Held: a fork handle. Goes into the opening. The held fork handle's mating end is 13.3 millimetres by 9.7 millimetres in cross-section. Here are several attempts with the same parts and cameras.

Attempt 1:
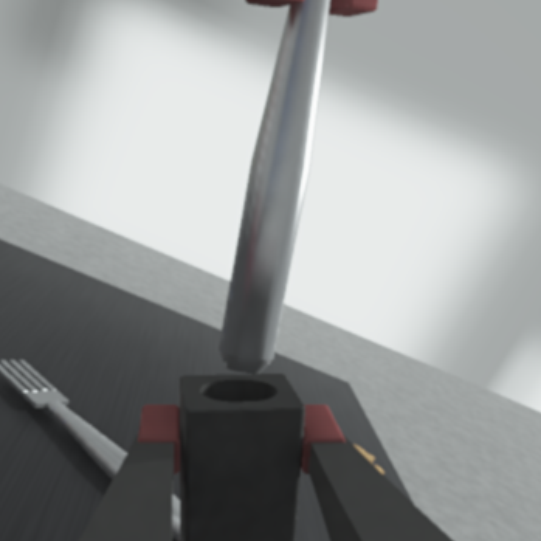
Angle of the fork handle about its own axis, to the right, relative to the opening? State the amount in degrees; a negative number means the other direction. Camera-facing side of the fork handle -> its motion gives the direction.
-3

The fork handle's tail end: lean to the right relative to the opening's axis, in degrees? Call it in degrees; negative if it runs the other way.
8

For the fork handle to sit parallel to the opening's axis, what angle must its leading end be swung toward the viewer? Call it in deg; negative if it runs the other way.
-8
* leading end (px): [242, 370]

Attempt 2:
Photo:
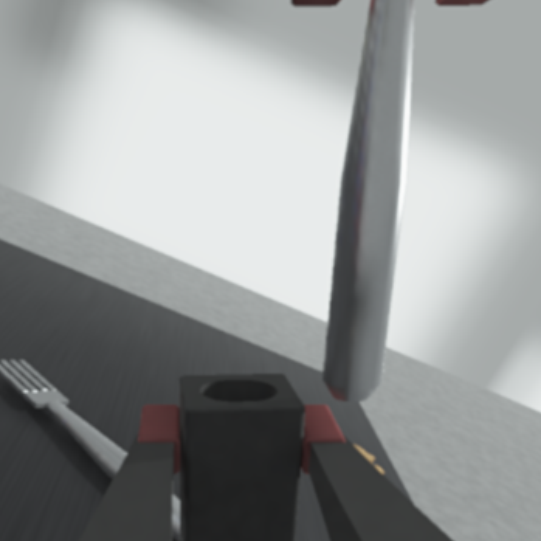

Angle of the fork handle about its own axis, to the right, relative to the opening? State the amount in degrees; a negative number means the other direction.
2

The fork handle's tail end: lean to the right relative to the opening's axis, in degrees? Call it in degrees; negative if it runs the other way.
0

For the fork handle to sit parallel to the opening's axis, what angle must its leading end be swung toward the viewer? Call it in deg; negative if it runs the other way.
-2
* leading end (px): [350, 397]

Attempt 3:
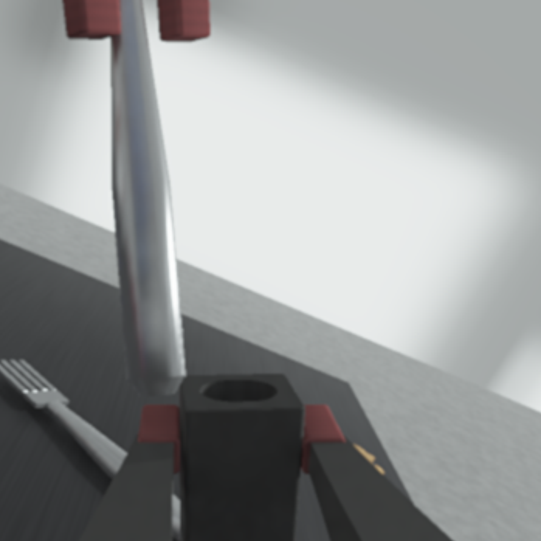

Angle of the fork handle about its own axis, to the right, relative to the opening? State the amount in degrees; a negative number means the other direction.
3

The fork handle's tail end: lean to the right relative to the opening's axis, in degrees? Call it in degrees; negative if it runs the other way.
-5

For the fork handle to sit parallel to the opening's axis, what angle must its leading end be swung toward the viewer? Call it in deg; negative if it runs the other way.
-17
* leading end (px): [157, 394]

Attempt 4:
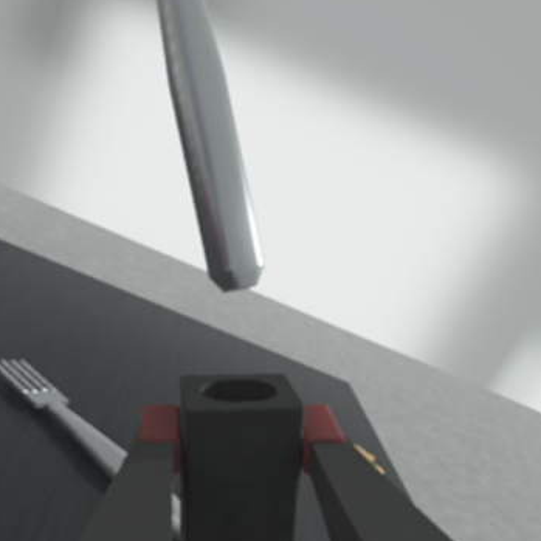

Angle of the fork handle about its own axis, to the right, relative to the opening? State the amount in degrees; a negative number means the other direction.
19

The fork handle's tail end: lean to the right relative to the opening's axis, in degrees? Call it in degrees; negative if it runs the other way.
-14

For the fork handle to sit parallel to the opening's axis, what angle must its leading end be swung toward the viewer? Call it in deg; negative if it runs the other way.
-16
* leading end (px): [240, 289]

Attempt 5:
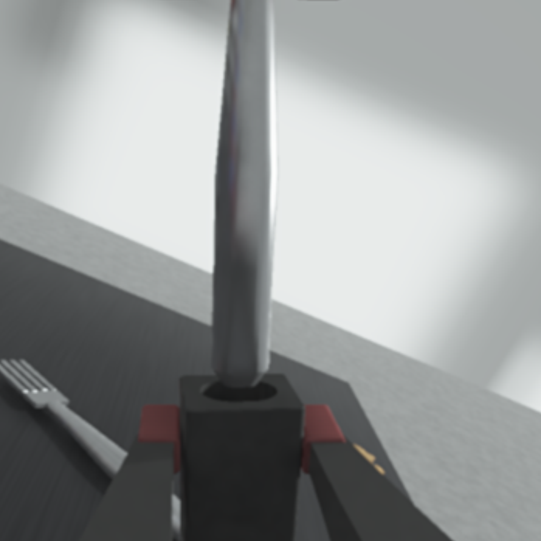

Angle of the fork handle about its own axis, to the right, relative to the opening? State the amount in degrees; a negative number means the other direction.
0

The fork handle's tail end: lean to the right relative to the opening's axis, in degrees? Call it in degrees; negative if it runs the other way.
0

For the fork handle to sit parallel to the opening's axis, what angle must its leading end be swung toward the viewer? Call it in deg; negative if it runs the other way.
0
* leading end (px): [239, 382]

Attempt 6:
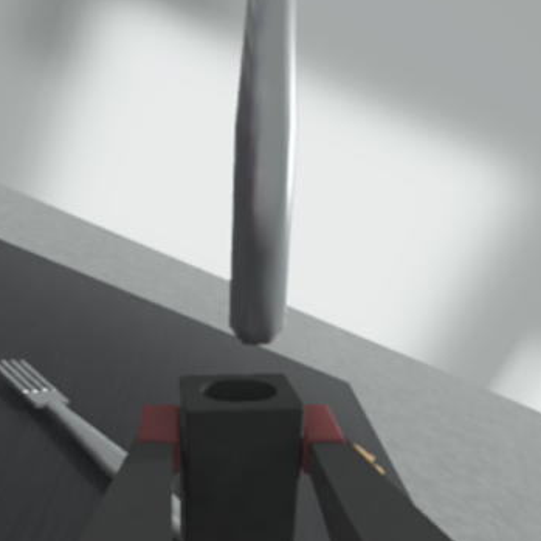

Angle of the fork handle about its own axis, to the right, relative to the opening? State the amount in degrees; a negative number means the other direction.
4

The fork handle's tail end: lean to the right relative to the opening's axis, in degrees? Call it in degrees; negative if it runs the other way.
0

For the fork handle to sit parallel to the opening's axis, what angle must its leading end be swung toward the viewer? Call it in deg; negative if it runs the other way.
0
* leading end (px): [256, 341]

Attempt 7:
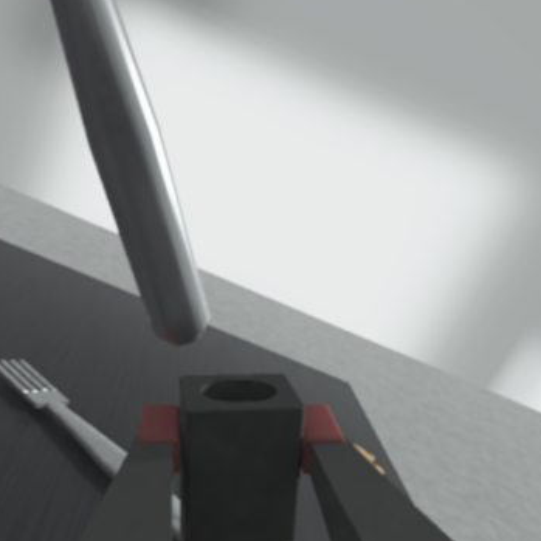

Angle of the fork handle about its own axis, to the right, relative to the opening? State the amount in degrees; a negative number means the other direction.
0

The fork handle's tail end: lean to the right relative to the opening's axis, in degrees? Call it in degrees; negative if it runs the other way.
-13

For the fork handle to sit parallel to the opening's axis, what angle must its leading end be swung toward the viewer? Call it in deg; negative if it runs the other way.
23
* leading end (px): [185, 336]

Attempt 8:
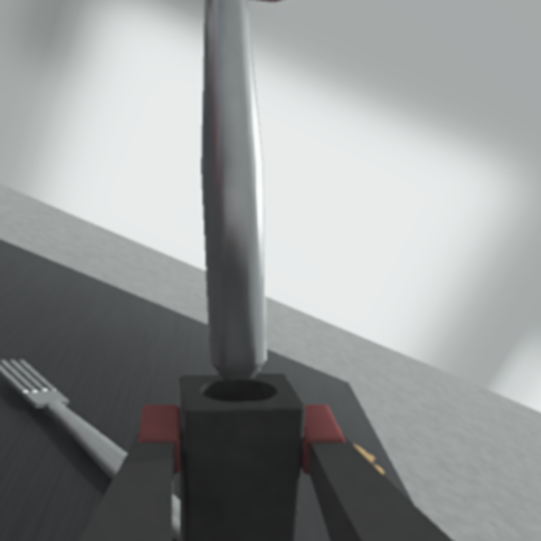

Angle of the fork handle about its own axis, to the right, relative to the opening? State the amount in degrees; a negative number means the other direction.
0

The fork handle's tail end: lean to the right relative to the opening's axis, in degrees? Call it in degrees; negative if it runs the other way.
-4
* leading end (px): [238, 375]
